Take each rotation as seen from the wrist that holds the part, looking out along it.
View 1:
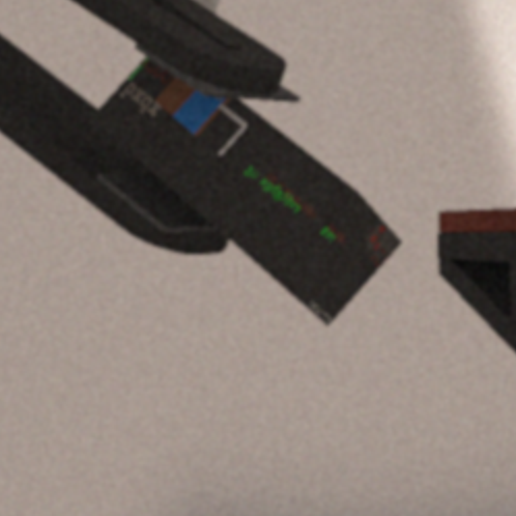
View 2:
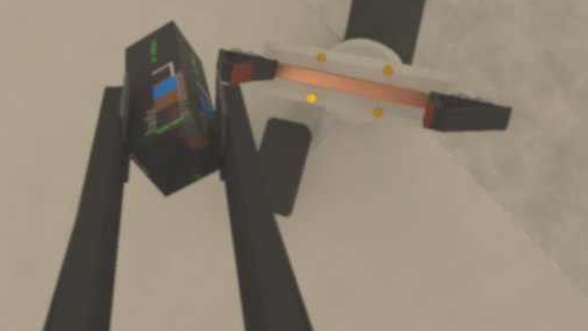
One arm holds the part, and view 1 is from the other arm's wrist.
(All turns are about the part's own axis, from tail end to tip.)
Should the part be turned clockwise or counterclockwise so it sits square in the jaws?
clockwise
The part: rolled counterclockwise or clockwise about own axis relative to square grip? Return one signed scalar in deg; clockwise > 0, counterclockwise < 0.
-31
